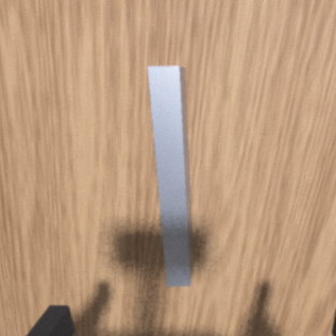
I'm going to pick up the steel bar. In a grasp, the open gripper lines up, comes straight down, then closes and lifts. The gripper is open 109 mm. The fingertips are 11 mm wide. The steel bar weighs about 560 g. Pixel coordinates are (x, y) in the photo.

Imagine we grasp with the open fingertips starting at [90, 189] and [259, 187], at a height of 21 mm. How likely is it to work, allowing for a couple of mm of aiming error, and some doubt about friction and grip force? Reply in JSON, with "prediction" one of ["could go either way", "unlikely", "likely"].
{"prediction": "likely"}
